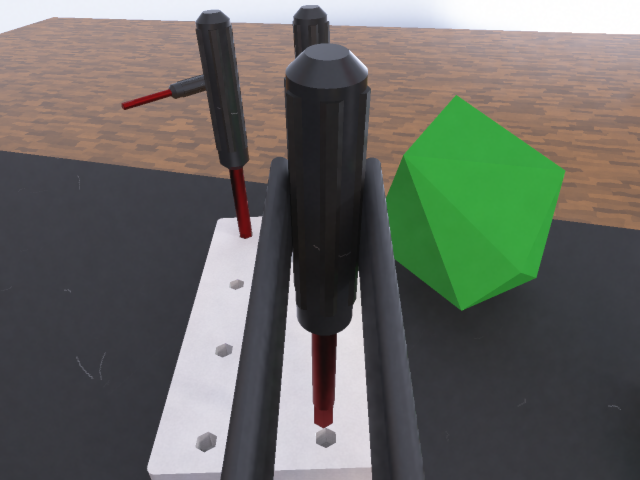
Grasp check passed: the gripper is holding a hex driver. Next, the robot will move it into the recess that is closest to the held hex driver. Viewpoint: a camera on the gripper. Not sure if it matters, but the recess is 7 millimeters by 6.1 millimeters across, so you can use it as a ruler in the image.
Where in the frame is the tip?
(323, 419)

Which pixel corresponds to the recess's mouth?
(325, 437)

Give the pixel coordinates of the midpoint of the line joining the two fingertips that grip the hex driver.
(325, 201)

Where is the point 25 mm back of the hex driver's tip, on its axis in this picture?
(323, 368)

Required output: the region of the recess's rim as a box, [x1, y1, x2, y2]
[315, 428, 336, 447]

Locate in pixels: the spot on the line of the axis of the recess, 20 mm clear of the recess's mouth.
(323, 395)

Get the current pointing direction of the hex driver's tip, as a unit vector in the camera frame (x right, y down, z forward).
[0.00, 0.75, 0.66]

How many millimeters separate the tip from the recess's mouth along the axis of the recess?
9.2 mm

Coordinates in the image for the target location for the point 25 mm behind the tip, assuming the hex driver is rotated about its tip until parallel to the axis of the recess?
(319, 361)

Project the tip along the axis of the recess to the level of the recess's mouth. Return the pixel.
(324, 437)

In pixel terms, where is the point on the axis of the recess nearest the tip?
(324, 419)

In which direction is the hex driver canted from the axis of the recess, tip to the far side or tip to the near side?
far side

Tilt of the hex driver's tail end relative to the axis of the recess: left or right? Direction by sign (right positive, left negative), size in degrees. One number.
+2
